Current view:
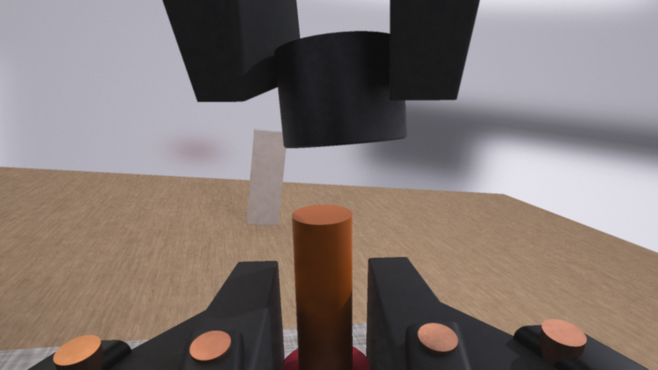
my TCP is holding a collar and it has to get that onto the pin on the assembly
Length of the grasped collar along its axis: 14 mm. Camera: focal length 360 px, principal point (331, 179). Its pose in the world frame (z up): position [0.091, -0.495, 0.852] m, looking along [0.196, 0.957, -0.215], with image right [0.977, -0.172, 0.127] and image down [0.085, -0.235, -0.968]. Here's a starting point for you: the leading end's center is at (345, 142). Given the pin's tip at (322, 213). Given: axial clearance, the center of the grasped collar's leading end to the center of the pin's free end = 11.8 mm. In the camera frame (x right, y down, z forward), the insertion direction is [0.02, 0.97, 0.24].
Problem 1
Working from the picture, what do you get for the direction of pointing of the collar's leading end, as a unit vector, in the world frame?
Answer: [0.19, -0.12, -0.97]

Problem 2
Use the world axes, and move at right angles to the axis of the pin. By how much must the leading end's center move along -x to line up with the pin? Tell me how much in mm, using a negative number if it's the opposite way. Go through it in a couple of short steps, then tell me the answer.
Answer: Move right ≈ -3.9 mm, along [0.97, -0.17, 0.14]
Move farther from the camera ≈ 0.2 mm, along [0.17, 0.98, 0.02]
x: -3.9 × 0.97 + 0.2 × 0.17 = -3.7 mm
Answer: 3.7

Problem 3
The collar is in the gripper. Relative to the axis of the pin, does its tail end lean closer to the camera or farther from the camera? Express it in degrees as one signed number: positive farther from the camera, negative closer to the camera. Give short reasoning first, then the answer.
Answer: If it were straight, the collar would be seen about 82° from end-on
It's seen about 88° from end-on
Its tail end leans 88 - 82 = 6° farther from the camera, so its leading end points closer to the camera
Answer: 6

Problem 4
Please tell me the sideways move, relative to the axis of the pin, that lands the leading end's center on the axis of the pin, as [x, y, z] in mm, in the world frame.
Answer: [-3.7, 0.9, -0.6]

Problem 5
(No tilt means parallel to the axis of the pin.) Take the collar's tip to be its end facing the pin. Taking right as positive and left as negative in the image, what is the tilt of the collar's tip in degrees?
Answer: 4°

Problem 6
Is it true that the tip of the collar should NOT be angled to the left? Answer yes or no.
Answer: no

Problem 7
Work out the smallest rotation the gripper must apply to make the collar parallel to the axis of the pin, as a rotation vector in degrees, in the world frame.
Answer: [7, 3, 1]
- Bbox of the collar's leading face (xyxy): [283, 137, 407, 148]
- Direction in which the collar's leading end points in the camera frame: [0.08, 0.99, 0.13]
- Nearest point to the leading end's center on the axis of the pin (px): (320, 143)
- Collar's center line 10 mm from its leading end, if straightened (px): (344, 76)
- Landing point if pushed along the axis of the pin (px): (345, 213)
